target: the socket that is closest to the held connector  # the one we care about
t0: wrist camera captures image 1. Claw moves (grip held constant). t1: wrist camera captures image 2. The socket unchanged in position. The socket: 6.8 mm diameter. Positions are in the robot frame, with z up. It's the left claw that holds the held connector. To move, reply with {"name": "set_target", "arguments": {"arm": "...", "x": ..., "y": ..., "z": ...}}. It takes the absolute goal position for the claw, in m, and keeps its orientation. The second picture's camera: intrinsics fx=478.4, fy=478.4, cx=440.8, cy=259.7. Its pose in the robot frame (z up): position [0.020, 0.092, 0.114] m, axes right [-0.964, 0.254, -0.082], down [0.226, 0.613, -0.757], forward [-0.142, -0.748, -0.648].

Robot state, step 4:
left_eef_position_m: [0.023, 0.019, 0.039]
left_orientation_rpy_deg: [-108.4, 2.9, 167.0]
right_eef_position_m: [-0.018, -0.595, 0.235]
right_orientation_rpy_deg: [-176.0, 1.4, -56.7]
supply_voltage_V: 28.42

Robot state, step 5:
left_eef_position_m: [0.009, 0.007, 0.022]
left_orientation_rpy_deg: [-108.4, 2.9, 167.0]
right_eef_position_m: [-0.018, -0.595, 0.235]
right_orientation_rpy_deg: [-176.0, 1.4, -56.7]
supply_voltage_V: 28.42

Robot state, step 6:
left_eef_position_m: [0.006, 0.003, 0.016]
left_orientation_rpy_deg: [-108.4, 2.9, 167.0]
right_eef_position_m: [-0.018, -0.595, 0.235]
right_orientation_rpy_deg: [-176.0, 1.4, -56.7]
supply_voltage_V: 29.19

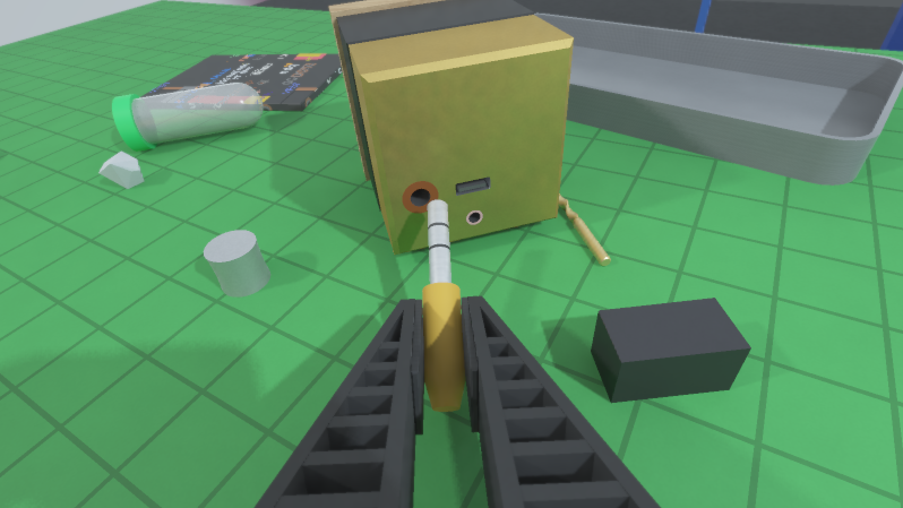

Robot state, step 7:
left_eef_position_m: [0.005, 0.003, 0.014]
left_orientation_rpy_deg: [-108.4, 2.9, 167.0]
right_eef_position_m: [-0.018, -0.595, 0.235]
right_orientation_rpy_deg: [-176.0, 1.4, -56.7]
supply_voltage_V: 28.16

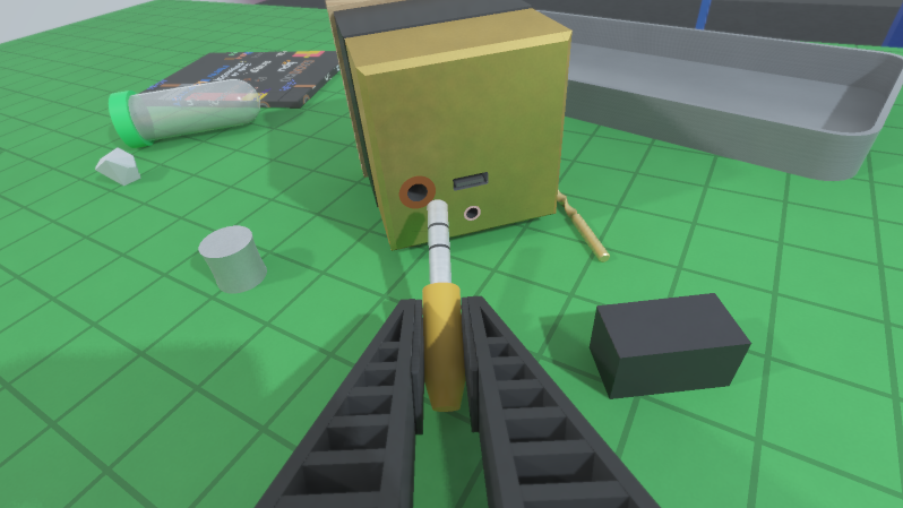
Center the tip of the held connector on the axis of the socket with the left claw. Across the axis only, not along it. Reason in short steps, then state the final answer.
Now at [0.005, 0.003, 0.014]
Move by [0.004, 0.000, 0.000]
x: 0.005 + 0.004 = 0.009
y: 0.003 + 0.000 = 0.003
z: 0.014 + 0.000 = 0.014
So: {"name": "set_target", "arguments": {"arm": "left", "x": 0.009, "y": 0.003, "z": 0.014}}
